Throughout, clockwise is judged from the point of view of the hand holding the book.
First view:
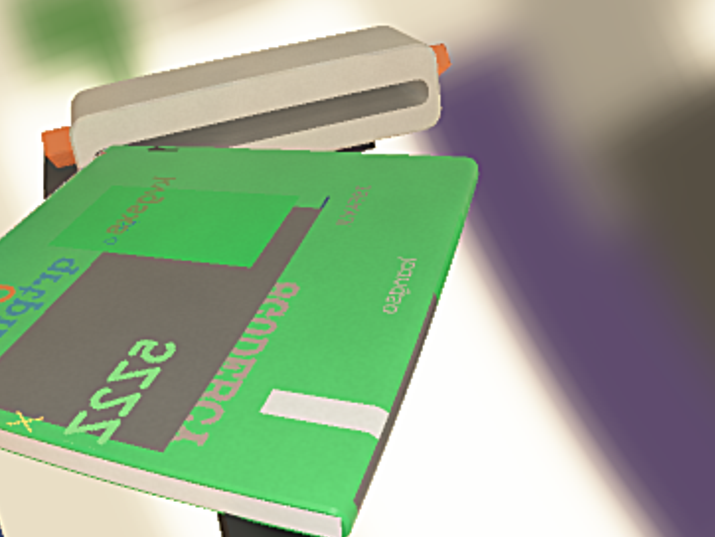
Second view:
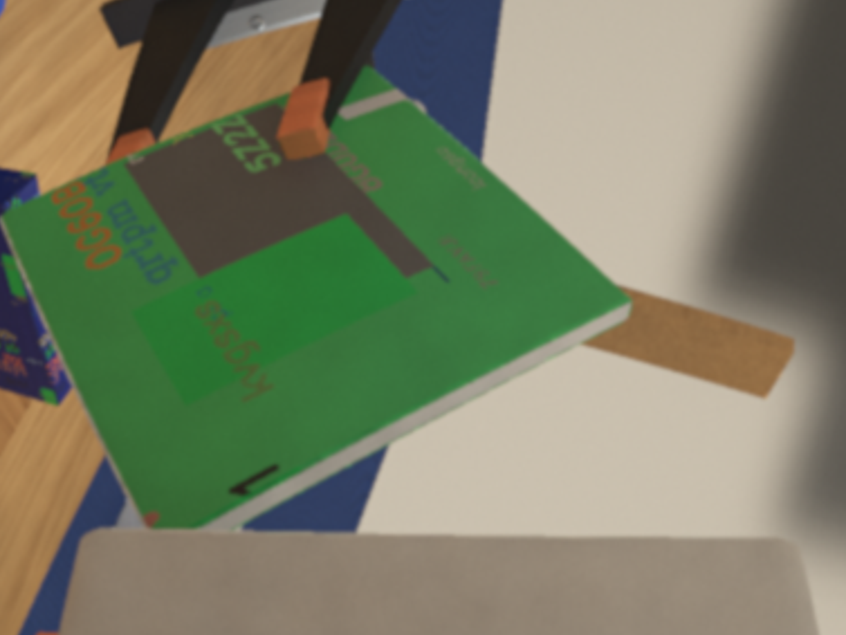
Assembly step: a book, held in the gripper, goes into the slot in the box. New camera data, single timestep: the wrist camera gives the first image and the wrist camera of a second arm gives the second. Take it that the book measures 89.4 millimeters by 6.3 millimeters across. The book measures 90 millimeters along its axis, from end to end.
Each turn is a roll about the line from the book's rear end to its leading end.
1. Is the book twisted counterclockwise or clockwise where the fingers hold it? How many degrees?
17.8 degrees counterclockwise
